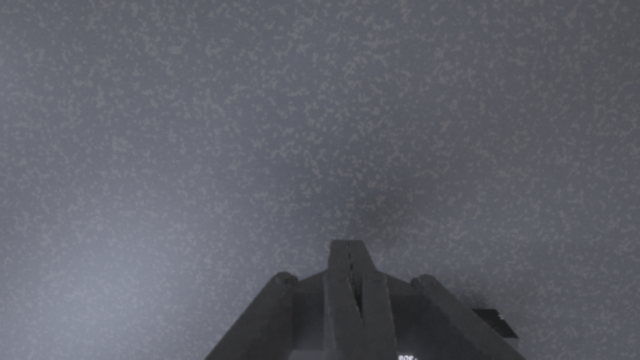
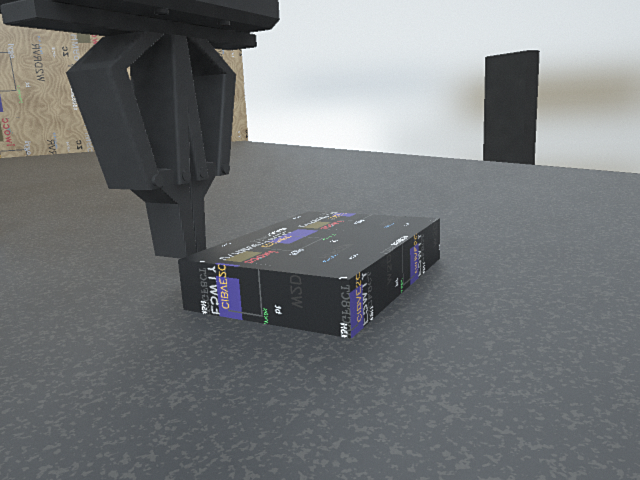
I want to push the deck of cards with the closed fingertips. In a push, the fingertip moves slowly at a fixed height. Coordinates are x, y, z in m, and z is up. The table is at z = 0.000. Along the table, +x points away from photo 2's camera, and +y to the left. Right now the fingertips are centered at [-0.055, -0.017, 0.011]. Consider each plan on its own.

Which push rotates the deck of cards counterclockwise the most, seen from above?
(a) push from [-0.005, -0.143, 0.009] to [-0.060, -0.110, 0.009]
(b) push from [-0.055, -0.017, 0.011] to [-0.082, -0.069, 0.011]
(b)
